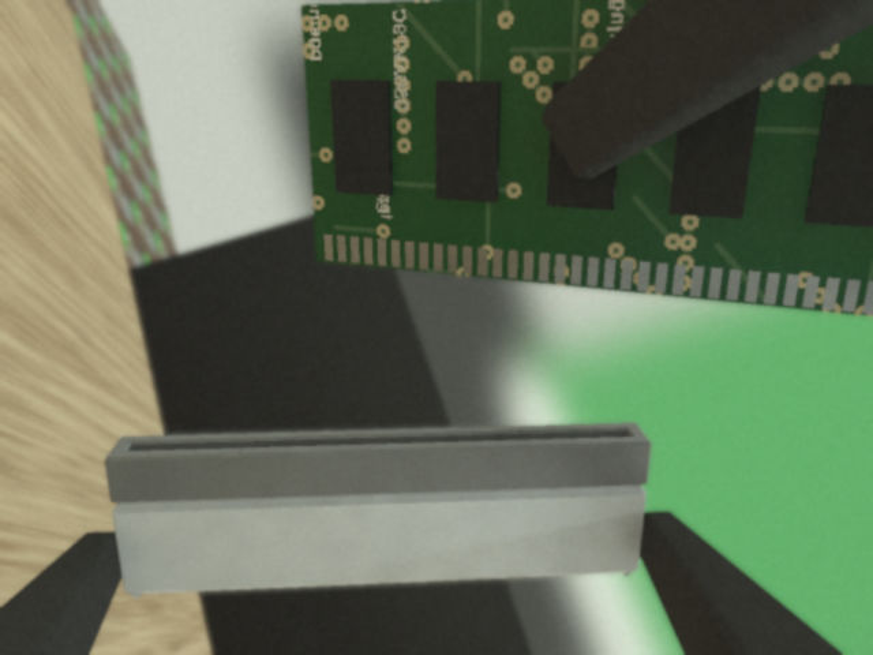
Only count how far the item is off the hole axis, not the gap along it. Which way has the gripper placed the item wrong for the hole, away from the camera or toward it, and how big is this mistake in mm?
Toward the camera, 8.8 mm.

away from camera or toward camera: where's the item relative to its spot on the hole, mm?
toward camera, 8.8 mm

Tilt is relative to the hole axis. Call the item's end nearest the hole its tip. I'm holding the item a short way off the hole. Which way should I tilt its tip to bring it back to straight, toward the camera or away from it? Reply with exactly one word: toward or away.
toward

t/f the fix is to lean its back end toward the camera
false

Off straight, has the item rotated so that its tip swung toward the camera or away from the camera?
Away from the camera

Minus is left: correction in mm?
-25.7 mm

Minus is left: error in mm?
25.7 mm
